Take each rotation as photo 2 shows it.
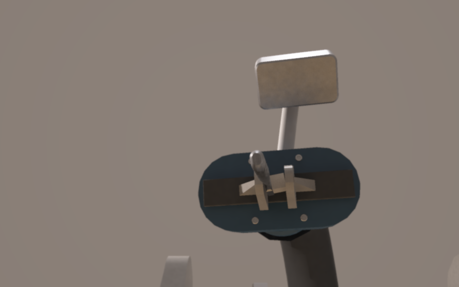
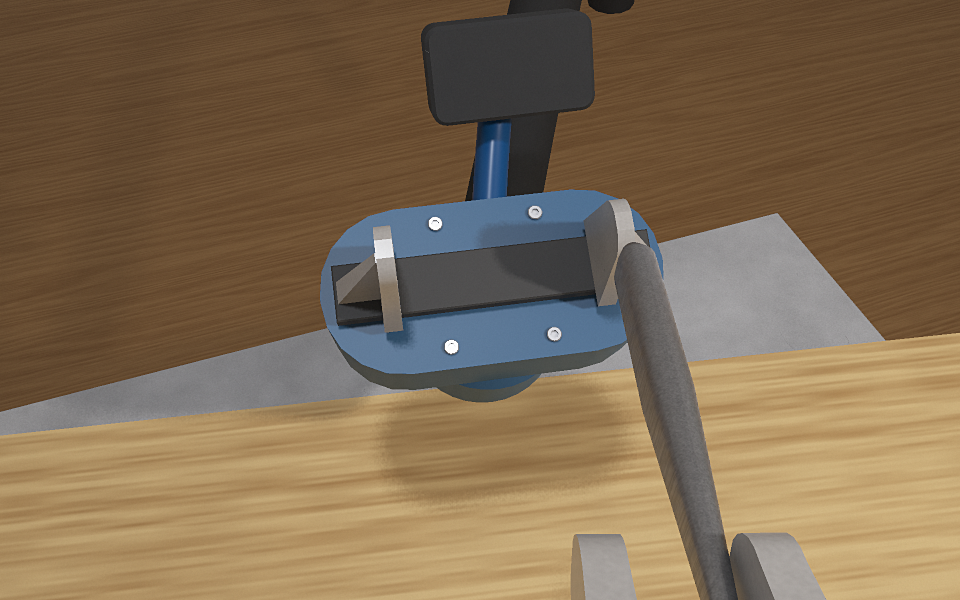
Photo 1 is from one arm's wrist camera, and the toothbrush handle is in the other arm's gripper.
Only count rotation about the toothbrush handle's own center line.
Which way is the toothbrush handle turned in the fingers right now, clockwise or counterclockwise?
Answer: Clockwise
